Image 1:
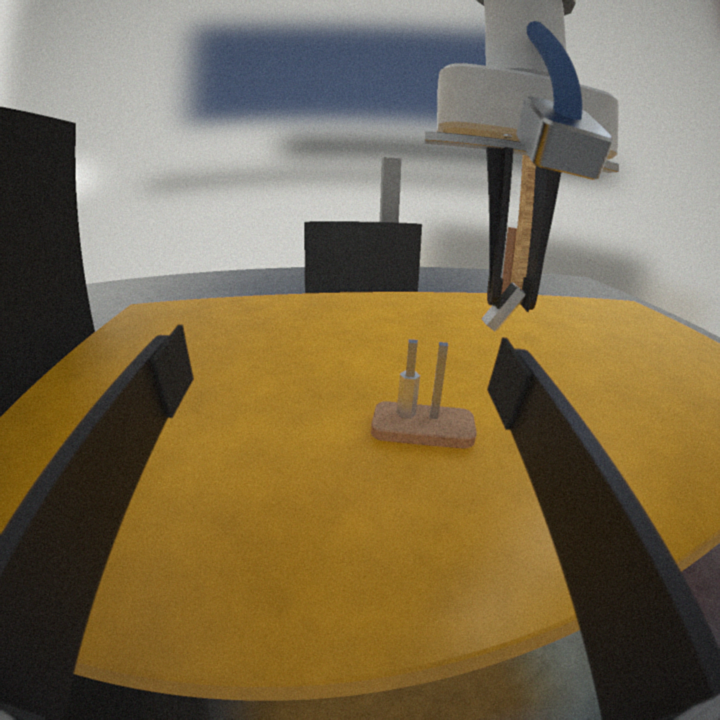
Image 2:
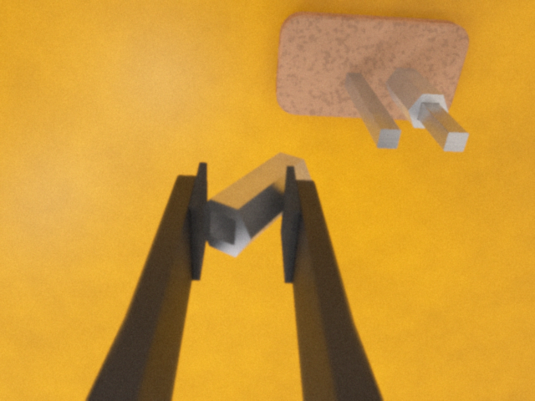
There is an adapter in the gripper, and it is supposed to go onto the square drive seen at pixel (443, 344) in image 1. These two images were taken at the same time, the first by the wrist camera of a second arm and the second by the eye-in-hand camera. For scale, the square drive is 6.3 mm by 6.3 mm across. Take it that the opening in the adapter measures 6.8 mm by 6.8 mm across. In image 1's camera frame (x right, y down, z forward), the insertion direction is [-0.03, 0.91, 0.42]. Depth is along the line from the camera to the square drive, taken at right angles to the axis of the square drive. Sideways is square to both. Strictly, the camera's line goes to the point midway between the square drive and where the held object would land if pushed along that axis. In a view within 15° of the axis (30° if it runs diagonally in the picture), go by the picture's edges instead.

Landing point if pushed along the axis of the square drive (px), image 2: (286, 152)
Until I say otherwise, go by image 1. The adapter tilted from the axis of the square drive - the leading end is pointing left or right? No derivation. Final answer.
Left
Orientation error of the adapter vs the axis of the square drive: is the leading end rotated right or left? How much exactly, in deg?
Left, 31.1°
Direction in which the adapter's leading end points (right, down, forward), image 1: [-0.52, 0.71, 0.47]
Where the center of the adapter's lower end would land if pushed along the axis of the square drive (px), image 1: (486, 344)
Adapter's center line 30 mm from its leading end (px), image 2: (230, 222)
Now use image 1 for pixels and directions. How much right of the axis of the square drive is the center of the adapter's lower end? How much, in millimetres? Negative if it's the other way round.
+30
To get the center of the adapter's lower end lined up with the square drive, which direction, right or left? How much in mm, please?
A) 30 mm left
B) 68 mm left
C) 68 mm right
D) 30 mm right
A
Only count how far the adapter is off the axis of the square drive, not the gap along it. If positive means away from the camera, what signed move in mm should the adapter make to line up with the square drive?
-11 mm
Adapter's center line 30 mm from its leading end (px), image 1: (516, 292)
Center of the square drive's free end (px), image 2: (388, 139)
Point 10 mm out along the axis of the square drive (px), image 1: (445, 330)
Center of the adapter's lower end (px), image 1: (489, 325)
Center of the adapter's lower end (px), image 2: (289, 175)
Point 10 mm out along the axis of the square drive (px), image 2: (397, 153)
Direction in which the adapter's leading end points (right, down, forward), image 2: [0.49, -0.40, 0.77]
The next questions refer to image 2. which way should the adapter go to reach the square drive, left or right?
right
